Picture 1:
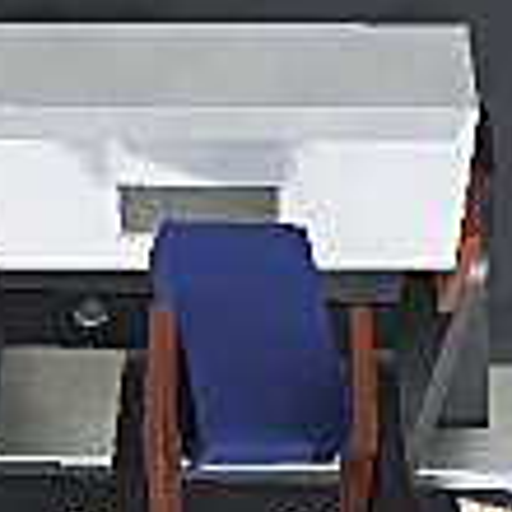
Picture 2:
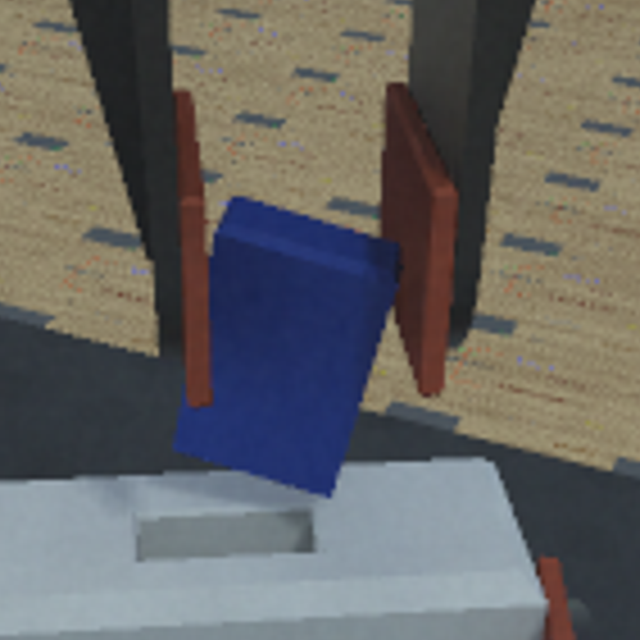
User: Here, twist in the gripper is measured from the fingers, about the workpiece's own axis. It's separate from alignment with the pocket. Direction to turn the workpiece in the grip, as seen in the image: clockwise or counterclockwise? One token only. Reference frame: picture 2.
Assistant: counterclockwise
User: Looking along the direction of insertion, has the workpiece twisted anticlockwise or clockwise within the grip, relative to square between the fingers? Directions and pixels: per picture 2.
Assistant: clockwise
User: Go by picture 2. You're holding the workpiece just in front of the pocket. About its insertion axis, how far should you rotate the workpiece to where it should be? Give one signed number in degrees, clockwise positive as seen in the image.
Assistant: -17°
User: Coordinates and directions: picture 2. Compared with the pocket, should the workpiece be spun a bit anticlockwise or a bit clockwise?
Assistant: anticlockwise
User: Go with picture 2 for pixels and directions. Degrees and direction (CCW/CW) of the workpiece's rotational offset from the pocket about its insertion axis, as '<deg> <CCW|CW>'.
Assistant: 17 CW
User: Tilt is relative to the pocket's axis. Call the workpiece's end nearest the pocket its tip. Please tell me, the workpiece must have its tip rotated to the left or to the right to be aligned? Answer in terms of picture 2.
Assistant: To the right.
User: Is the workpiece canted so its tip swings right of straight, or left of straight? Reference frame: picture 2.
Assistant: Left
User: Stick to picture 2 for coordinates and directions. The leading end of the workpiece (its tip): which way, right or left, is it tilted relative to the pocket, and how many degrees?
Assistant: Left, 11°
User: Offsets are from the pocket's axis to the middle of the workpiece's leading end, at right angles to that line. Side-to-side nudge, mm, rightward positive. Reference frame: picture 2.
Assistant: -3.1 mm
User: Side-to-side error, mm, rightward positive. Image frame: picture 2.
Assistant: 3.1 mm
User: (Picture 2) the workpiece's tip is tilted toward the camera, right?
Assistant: no
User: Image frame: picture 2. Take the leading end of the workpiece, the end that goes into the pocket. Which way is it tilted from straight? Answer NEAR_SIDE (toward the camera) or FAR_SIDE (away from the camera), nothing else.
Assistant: FAR_SIDE
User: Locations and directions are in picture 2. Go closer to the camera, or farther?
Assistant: Closer.
